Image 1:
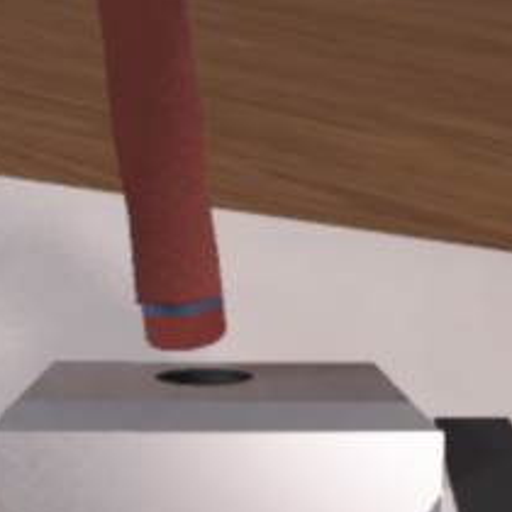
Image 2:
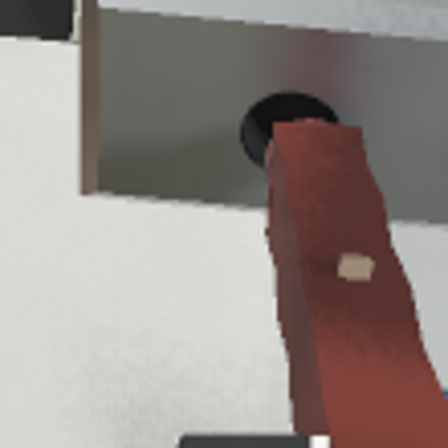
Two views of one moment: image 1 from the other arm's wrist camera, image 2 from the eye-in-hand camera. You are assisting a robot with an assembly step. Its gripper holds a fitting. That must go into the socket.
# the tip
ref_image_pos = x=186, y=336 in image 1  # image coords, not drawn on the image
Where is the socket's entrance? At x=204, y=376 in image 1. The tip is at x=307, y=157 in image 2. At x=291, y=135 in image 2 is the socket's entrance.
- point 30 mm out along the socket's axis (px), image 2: x=267, y=359
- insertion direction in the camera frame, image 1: [-0.01, 1.00, 0.05]
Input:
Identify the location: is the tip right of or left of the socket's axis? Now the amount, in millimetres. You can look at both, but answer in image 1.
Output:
1.6 mm left
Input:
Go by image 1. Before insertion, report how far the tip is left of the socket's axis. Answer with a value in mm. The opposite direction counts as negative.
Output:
1.6
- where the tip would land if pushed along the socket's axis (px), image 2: x=309, y=134
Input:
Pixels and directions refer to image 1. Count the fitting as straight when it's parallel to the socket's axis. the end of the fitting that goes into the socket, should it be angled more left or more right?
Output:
left
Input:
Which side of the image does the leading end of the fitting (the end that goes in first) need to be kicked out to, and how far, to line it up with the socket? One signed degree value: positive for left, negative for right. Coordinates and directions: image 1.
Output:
7°
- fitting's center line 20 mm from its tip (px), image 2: x=329, y=254
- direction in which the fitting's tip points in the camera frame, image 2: [-0.14, -0.35, 0.93]
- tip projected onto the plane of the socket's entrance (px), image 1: x=186, y=377
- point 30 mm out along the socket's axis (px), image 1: x=205, y=47
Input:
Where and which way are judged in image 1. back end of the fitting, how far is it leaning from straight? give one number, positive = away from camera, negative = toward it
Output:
-13°
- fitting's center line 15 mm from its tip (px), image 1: x=166, y=176
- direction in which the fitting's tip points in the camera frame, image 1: [0.11, 0.96, 0.28]
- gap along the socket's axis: 3.8 mm
